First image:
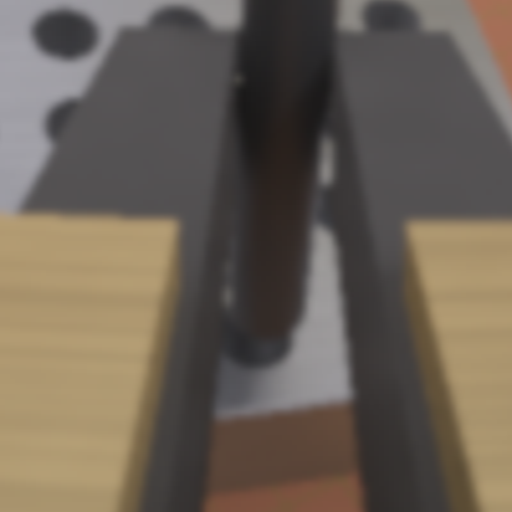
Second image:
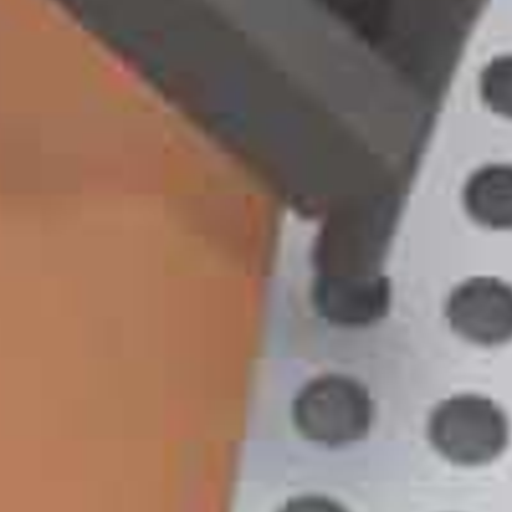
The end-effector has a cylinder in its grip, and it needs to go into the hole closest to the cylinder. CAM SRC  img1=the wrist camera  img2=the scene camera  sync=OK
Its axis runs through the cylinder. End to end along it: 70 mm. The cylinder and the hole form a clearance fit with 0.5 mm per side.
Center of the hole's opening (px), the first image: [254, 333]
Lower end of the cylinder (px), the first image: [267, 308]
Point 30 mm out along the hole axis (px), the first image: [309, 189]
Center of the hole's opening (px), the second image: [351, 292]
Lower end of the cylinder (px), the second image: [346, 258]
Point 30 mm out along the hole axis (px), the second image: [361, 163]
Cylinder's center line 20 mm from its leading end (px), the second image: [381, 160]
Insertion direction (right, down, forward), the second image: [0.02, 0.48, 0.88]
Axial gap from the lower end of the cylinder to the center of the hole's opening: 7.7 mm
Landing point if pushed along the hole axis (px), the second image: [344, 290]
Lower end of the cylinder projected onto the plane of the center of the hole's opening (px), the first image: [254, 340]
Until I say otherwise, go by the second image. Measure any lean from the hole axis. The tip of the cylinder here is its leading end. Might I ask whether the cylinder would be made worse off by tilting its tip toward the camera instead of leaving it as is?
Yes
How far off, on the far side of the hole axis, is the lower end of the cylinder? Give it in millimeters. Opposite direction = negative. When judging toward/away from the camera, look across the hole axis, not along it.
0.3
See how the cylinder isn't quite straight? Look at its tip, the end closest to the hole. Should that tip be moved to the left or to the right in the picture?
Right
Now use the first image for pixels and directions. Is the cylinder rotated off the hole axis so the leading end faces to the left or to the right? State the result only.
Right
